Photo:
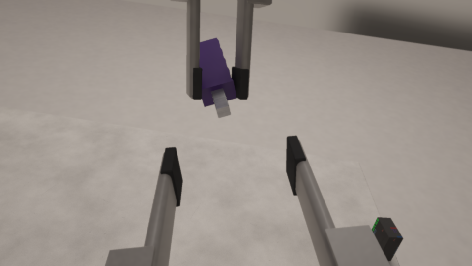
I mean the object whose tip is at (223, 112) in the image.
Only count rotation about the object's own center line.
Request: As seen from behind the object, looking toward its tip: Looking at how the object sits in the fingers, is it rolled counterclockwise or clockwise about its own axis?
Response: clockwise
